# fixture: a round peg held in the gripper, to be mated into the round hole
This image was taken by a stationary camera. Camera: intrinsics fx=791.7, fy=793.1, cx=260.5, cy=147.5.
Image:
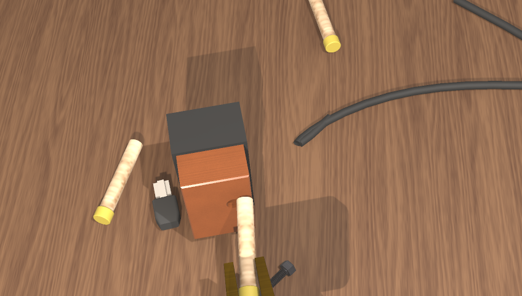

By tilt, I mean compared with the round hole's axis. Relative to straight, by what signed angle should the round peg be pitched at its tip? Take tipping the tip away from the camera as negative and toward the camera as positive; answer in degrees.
-5°
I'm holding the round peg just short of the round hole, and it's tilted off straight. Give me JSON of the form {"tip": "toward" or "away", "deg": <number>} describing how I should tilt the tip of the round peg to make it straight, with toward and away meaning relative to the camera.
{"tip": "away", "deg": 5}
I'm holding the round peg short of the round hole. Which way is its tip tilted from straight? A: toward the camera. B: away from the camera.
A
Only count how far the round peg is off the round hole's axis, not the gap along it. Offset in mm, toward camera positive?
4.0 mm
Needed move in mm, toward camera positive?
-4.0 mm
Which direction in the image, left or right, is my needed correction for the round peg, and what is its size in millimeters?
Left, 6.7 mm
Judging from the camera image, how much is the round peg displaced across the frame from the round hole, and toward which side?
6.7 mm toward the right
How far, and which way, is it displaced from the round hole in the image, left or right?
6.7 mm right
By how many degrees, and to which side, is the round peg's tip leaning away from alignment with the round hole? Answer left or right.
7 degrees, right
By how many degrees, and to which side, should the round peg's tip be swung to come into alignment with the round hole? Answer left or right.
7 degrees, left
